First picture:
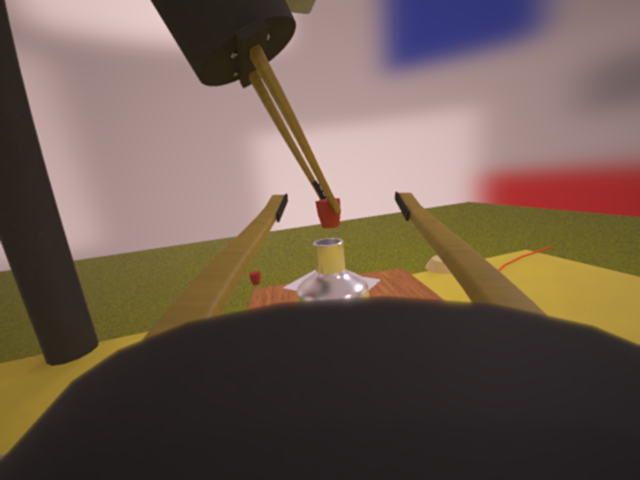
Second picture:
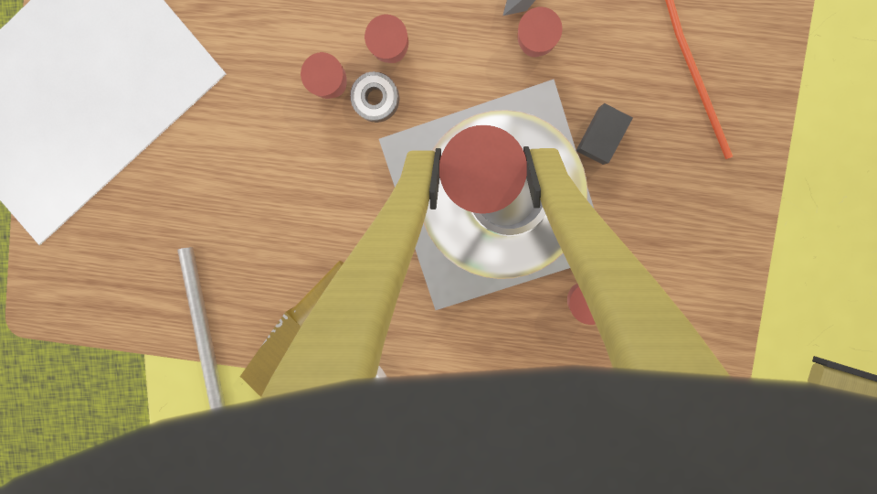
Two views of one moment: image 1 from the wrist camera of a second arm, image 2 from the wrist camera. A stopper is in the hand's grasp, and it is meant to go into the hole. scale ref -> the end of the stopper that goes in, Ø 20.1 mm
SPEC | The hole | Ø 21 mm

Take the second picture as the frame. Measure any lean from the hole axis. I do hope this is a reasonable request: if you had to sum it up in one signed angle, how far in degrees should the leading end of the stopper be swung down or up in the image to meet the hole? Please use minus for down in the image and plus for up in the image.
-2°

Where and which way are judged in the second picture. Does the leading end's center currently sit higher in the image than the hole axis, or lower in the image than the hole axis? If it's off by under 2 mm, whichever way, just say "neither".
Higher

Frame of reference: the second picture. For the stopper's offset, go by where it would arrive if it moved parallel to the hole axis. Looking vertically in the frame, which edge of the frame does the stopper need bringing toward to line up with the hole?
The bottom edge
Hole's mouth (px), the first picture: [327, 241]
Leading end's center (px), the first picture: [330, 226]
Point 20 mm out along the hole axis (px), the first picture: [325, 218]
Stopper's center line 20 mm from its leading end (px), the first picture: [328, 203]
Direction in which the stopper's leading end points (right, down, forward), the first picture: [0.13, 0.96, 0.24]
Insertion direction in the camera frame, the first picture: [0.10, 0.97, 0.24]
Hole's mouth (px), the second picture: [510, 193]
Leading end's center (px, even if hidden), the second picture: [481, 171]
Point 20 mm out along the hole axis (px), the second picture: [515, 192]
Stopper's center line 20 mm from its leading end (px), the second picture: [482, 169]
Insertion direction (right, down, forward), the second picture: [0.05, -0.08, 1.00]
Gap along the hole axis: 11 mm
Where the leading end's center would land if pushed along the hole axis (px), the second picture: [480, 173]
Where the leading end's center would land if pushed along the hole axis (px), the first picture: [331, 238]

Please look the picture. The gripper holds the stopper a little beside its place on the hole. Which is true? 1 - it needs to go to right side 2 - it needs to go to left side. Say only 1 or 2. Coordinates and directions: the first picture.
2

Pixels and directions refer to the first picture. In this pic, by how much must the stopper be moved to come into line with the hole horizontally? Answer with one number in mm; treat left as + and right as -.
+4 mm
